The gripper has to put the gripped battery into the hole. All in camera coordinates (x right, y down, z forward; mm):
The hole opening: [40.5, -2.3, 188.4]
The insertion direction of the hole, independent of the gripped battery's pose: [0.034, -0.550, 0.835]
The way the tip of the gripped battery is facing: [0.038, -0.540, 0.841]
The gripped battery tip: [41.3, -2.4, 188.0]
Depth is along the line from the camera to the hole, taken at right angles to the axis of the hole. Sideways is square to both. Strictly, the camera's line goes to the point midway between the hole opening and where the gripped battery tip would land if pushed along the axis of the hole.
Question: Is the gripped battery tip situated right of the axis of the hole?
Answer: yes

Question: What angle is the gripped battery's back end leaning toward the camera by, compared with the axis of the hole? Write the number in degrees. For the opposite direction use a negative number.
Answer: 0.7

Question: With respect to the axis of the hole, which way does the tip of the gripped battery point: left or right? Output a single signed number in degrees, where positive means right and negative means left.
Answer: 0.0
